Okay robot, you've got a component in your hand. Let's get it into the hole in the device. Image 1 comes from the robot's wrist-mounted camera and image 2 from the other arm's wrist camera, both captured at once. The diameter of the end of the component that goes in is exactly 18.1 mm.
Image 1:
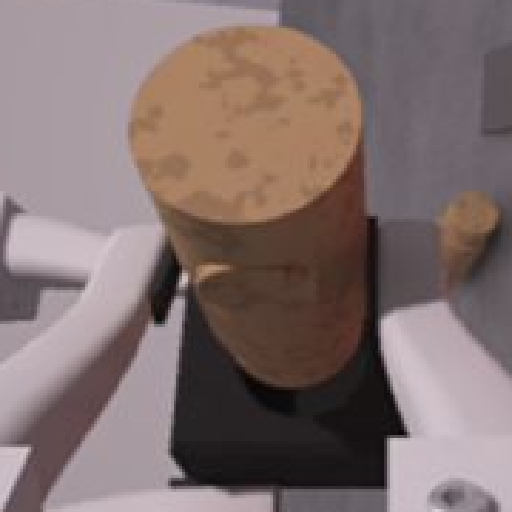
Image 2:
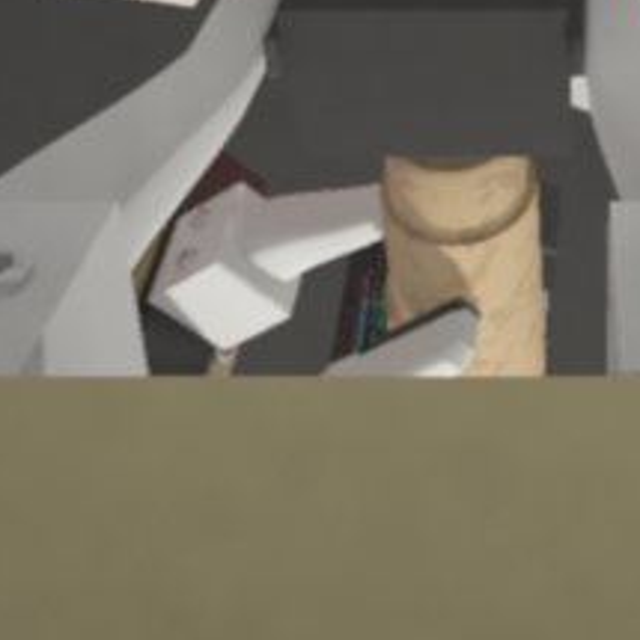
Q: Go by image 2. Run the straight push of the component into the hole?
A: Yes. It's lined up and straight, so guide it straight in.
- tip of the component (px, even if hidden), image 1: (295, 323)
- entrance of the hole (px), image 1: (303, 352)
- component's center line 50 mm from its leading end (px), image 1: (248, 131)
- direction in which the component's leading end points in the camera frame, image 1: [0.02, 0.50, 0.87]
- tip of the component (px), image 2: (453, 120)
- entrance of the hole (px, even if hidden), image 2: (447, 52)
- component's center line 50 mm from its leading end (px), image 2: (473, 353)
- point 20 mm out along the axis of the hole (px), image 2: (456, 165)
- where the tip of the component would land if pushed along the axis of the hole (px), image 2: (447, 52)
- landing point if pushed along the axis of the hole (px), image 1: (302, 352)

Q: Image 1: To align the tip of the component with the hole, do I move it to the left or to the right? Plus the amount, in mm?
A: 0 mm
